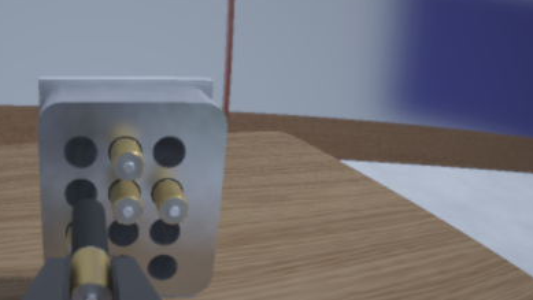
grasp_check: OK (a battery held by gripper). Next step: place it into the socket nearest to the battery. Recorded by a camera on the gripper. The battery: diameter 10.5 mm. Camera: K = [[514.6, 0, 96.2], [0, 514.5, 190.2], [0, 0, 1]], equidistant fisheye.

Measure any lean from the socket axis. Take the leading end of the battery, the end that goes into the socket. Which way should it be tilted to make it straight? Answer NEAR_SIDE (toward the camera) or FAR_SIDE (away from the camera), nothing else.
FAR_SIDE
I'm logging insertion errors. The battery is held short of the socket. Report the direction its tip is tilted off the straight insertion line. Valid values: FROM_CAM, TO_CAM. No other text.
TO_CAM
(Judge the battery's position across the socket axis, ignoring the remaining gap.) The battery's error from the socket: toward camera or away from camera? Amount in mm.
Toward camera, 4 mm.
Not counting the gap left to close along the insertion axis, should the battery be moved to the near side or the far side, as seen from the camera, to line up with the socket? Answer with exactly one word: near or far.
far
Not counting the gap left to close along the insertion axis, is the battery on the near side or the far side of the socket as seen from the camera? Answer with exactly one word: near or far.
near
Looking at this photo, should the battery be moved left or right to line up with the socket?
It should be moved left.
